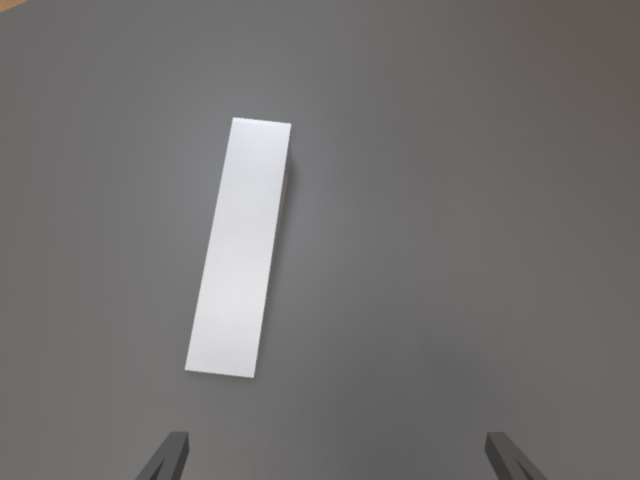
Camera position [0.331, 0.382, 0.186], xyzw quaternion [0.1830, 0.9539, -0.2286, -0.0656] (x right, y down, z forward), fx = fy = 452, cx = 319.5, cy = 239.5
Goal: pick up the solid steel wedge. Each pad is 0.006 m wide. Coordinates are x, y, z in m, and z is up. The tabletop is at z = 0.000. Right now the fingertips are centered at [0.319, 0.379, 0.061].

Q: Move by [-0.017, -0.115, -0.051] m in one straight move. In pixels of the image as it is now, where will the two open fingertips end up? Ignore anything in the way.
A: [184, 182] and [346, 185]

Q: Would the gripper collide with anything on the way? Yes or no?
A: No
